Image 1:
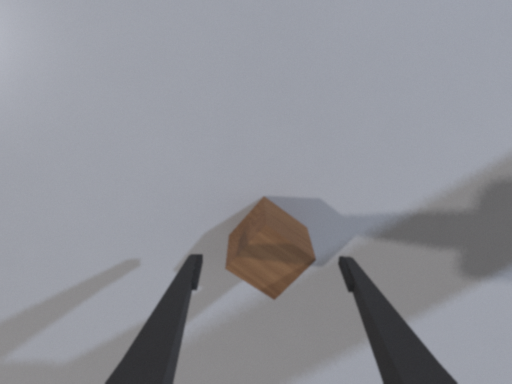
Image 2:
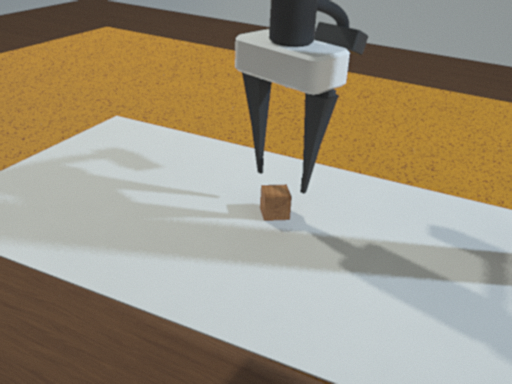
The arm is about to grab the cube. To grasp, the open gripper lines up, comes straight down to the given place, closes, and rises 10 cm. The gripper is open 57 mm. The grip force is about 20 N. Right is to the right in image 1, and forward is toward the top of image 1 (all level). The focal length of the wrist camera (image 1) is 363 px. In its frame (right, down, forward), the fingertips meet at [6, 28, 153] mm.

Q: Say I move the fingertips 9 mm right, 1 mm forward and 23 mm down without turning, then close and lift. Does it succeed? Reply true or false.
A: false
